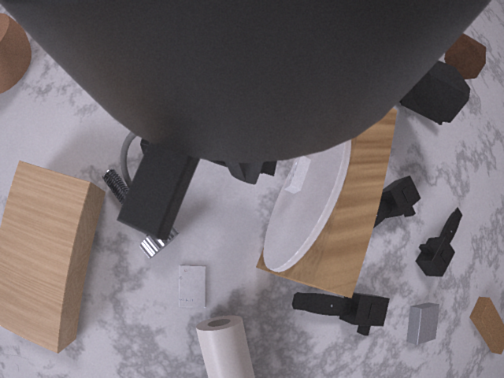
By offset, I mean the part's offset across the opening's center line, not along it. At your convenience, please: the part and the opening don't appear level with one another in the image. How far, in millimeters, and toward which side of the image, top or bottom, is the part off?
Toward the bottom, 2.1 mm
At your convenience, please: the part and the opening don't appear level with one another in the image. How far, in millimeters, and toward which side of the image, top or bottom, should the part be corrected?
Toward the top, 2.1 mm
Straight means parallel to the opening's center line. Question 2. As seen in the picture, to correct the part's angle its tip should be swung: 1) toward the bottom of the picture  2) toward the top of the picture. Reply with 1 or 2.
1
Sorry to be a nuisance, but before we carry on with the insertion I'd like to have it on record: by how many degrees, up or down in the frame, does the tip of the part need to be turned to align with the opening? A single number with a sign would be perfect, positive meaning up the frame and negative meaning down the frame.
-7°
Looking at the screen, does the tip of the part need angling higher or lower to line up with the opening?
Lower
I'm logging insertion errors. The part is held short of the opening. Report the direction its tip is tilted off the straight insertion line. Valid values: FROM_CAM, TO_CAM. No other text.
FROM_CAM
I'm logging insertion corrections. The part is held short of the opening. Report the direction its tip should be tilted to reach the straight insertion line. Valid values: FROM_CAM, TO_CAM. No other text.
TO_CAM
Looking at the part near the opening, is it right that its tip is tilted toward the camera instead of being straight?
No
